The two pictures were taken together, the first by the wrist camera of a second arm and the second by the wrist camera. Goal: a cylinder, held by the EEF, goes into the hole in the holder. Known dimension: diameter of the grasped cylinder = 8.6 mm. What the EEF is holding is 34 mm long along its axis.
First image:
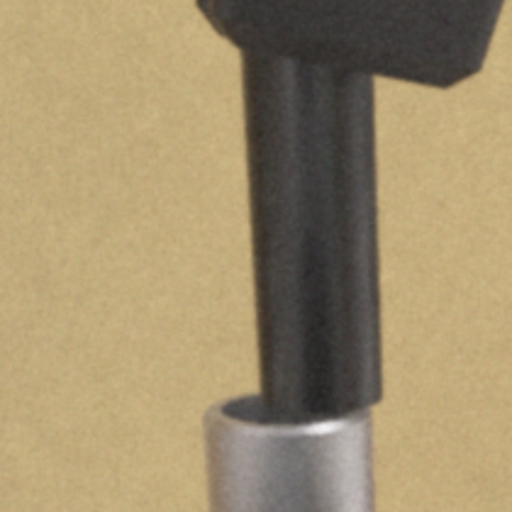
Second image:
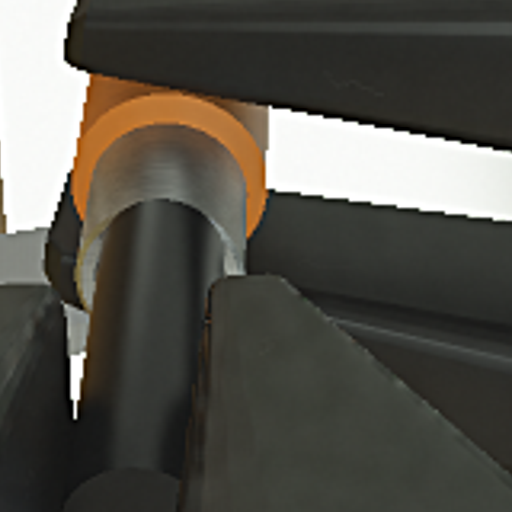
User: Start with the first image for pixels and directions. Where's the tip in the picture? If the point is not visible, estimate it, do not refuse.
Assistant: (321, 398)

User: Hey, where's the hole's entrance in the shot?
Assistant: (287, 407)

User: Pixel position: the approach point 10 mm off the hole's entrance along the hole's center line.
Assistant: (279, 260)

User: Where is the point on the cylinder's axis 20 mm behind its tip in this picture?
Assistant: (308, 92)

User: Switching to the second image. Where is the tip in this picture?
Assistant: (162, 254)

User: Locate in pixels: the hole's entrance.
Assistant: (160, 281)

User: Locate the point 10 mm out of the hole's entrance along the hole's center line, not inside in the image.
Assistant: (153, 352)

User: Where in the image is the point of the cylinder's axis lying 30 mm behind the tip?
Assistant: (139, 495)

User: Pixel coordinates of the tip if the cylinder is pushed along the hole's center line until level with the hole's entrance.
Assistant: (163, 250)

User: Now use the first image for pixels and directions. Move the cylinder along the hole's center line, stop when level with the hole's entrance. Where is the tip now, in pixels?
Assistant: (322, 406)

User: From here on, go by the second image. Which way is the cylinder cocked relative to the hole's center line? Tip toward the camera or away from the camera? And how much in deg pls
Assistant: 0°

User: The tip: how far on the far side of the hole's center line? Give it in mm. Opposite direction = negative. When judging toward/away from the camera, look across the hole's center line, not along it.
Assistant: -2.4

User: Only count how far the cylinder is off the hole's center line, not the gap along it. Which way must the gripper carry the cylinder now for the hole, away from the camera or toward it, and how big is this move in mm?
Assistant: Away from the camera, 2.4 mm.

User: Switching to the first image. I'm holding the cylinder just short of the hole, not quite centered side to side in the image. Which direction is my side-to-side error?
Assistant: Rightward.

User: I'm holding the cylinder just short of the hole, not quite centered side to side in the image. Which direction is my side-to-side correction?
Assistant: Leftward.
